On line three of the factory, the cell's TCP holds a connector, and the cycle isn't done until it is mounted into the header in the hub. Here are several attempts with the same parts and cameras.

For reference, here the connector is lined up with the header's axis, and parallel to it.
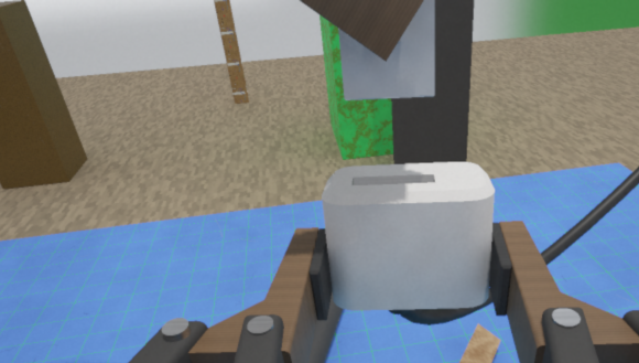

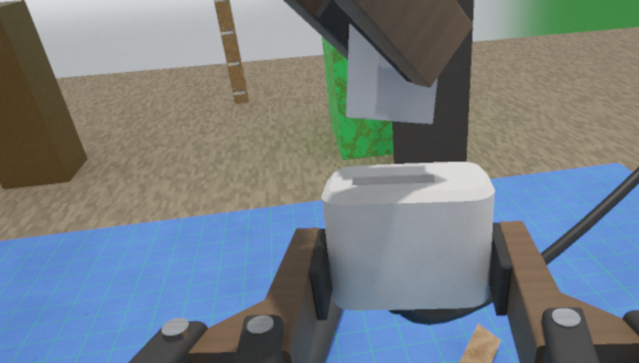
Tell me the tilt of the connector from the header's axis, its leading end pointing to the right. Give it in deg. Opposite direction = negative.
-7
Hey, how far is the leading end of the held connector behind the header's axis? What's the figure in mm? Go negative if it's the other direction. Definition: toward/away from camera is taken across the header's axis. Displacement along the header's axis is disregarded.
+2.3

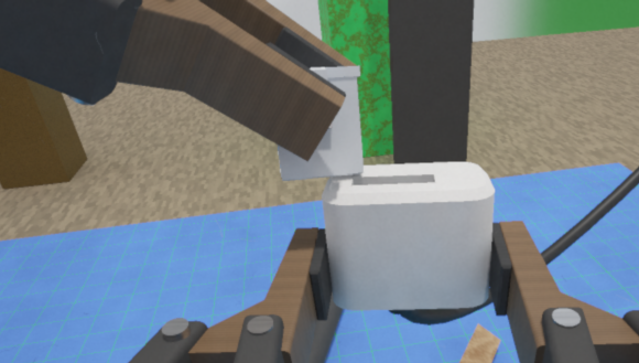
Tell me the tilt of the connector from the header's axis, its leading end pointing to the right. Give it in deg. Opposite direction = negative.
0
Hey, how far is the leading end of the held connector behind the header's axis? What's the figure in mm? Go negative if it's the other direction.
+3.6

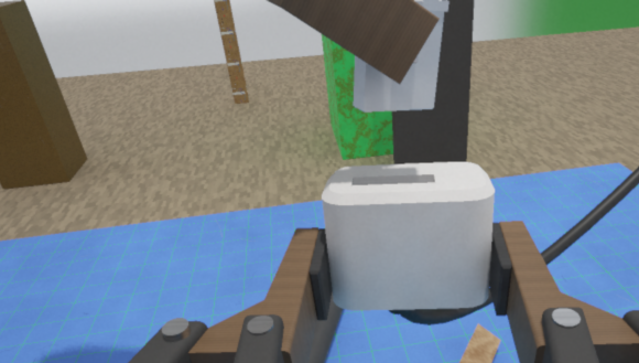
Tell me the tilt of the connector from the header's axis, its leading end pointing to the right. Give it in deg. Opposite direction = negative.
-7
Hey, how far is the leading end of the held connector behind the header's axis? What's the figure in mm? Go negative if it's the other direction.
+11.9

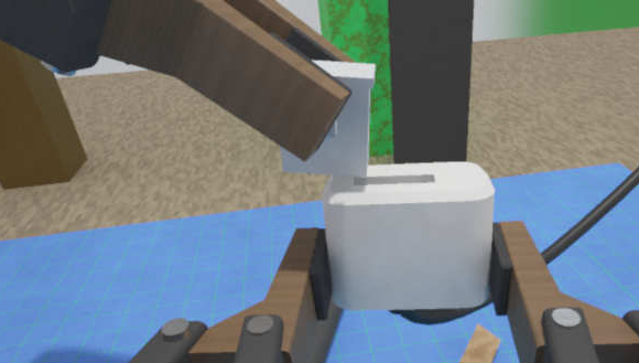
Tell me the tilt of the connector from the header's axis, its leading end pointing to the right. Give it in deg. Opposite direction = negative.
-4
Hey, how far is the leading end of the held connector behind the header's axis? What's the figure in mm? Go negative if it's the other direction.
+1.6

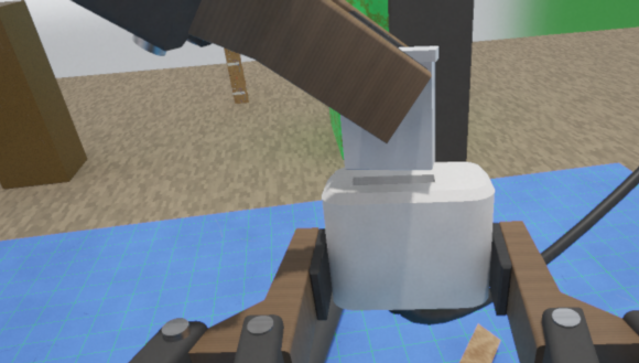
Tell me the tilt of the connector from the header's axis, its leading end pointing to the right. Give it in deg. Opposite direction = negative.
0
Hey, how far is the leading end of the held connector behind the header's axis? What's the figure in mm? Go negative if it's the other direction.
-4.8

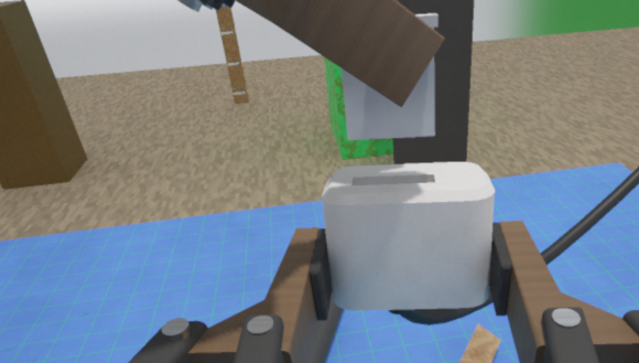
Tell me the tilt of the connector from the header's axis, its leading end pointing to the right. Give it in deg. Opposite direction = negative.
0
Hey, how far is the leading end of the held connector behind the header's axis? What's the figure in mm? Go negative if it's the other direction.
0.0

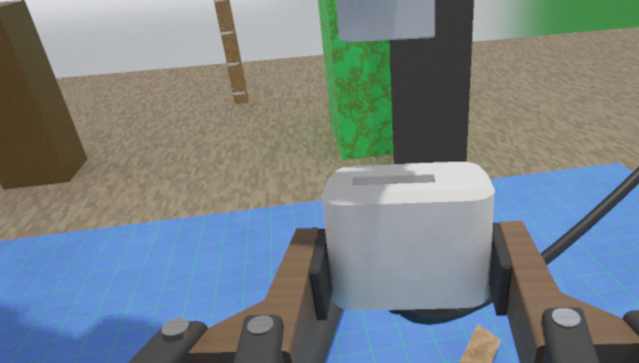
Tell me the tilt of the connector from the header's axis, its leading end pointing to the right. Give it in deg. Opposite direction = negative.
0
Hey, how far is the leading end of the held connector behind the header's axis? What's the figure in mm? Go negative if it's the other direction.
0.0
